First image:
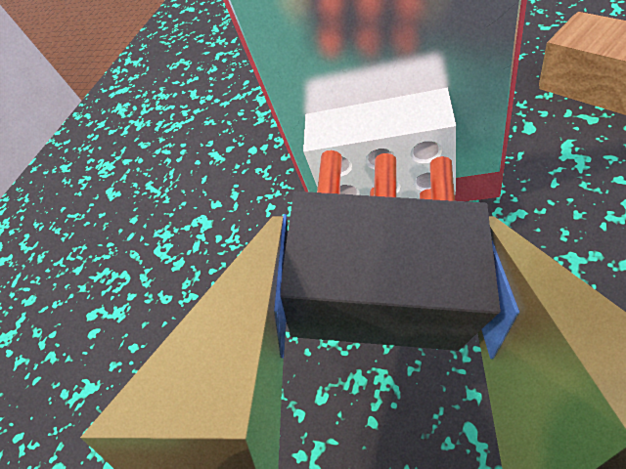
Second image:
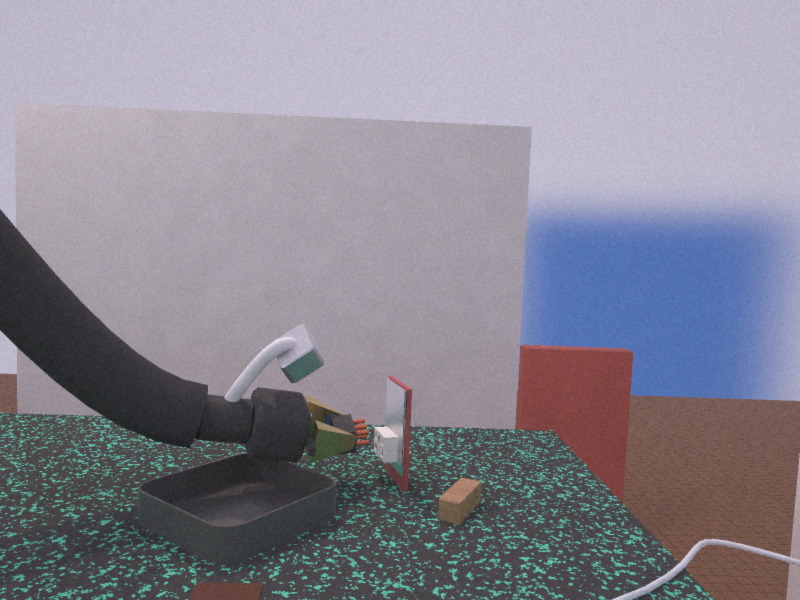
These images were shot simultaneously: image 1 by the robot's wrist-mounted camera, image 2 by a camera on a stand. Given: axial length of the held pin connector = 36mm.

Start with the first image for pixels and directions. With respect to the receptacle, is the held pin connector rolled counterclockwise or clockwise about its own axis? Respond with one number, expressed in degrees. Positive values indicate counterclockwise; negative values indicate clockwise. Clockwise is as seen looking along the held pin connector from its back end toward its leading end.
-14

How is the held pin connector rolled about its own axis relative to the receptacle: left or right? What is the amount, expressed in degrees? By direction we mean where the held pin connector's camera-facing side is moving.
right, 14°

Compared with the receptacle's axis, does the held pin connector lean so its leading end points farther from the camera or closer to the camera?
closer

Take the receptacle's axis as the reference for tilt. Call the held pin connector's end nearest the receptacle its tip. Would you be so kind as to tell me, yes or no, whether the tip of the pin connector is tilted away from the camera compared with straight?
No

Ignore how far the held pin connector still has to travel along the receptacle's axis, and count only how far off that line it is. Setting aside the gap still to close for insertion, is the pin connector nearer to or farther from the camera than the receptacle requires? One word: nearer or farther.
nearer

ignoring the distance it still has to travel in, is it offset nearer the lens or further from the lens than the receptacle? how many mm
nearer the lens, 15.5 mm

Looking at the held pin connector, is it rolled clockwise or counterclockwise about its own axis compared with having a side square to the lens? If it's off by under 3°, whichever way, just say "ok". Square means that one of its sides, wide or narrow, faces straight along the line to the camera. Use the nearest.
clockwise

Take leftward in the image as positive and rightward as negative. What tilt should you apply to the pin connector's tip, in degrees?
4°

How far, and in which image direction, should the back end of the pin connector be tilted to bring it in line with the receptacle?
4° to the right
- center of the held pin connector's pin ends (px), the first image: (382, 176)
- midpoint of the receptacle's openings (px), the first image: (383, 174)
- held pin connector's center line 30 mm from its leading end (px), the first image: (380, 297)
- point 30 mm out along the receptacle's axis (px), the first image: (390, 266)
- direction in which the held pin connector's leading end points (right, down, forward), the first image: [0.08, -0.87, 0.48]
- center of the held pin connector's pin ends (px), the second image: (366, 431)
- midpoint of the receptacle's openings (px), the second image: (378, 444)
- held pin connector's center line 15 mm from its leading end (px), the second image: (352, 432)
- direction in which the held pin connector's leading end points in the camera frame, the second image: [0.97, -0.06, 0.22]
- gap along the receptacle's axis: 14.7 mm
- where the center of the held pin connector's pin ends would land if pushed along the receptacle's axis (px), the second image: (379, 430)
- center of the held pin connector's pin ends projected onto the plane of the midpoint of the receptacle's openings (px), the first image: (379, 133)
